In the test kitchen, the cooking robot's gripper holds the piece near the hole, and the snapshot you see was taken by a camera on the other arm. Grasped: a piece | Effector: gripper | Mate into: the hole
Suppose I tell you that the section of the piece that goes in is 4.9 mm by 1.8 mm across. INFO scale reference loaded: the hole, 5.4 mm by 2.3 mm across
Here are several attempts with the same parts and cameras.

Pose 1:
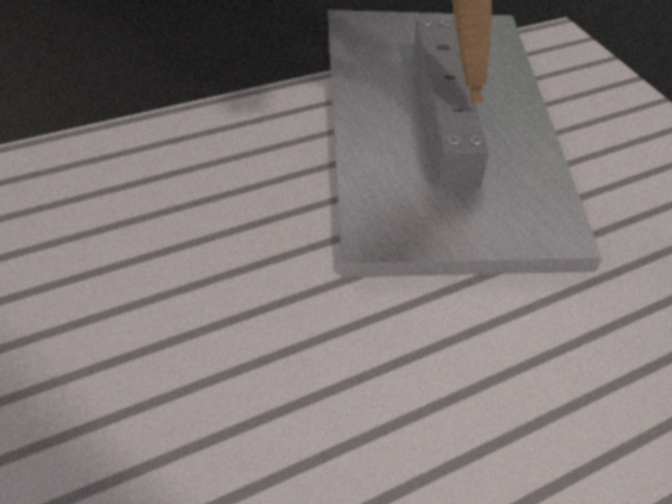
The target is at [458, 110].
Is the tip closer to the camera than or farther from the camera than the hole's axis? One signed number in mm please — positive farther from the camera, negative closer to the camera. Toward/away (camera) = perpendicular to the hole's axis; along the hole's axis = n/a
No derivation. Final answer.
-1.7

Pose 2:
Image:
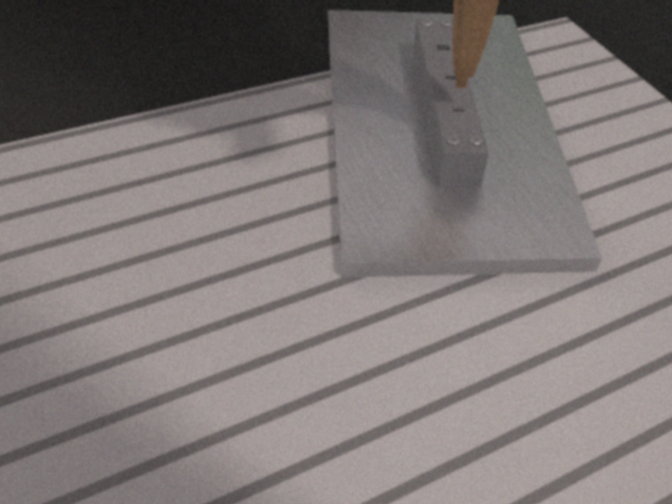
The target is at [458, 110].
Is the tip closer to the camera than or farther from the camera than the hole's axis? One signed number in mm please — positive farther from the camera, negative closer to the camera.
2.0

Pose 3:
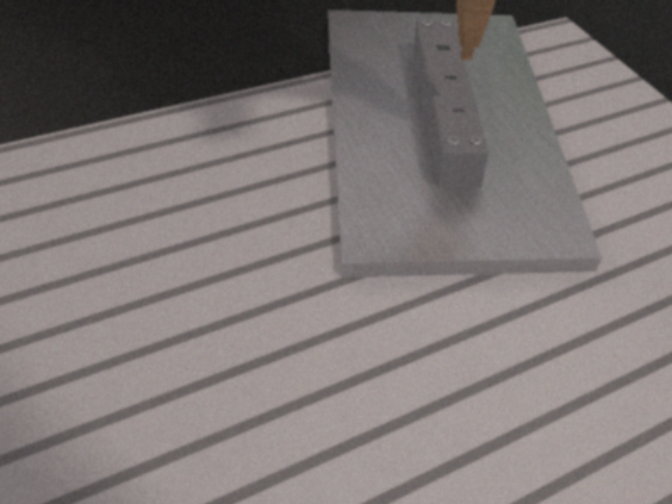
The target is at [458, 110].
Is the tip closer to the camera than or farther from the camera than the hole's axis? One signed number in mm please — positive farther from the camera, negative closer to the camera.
0.0

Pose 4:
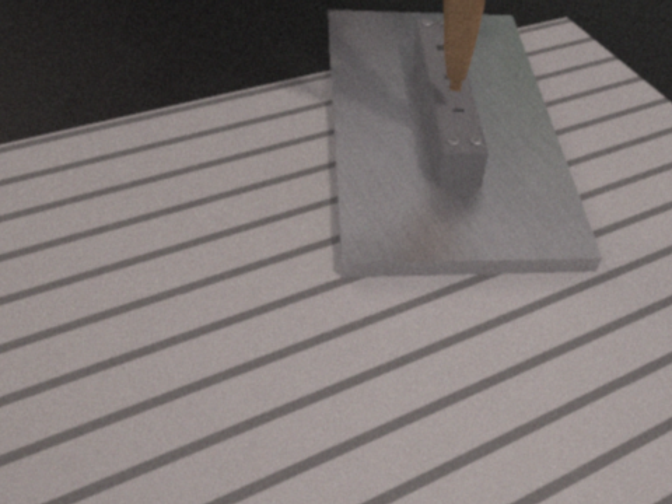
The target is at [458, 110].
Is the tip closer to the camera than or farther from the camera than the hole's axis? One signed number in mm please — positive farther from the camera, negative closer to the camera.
-0.4

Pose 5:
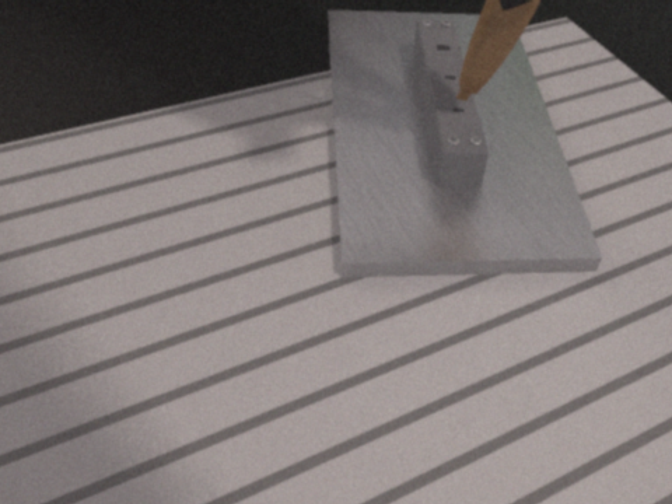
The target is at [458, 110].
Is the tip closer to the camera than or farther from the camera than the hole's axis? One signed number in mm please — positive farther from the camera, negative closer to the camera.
-3.4

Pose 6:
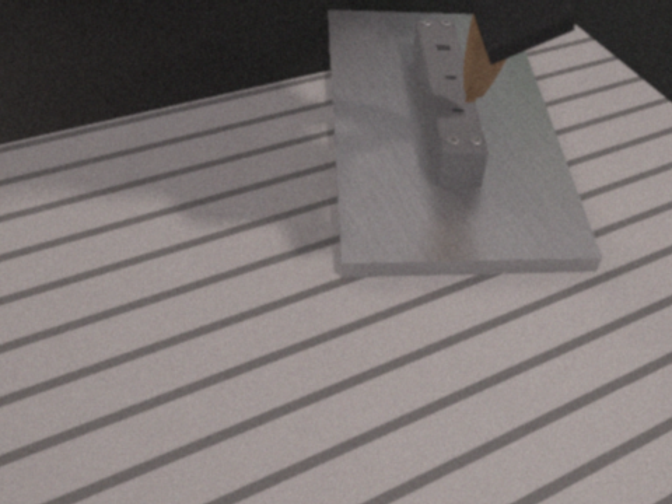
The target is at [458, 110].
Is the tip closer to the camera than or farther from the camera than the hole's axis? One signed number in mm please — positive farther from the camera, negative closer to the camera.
-3.4

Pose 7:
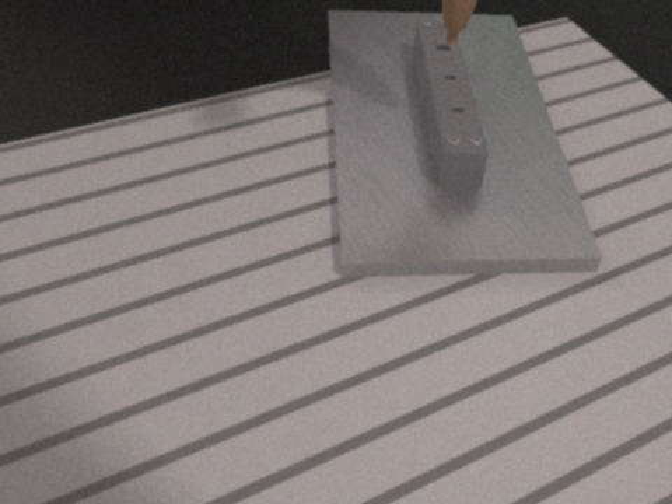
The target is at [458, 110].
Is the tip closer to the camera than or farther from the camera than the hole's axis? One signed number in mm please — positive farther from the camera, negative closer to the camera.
6.1

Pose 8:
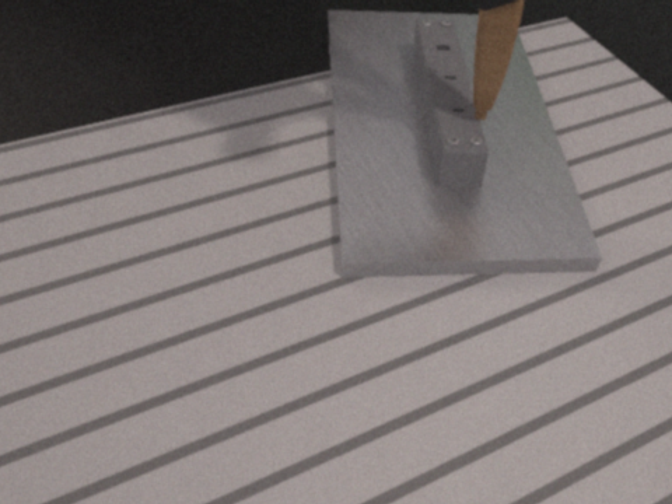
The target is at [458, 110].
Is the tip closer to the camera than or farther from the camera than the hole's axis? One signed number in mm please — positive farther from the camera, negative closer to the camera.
-5.3
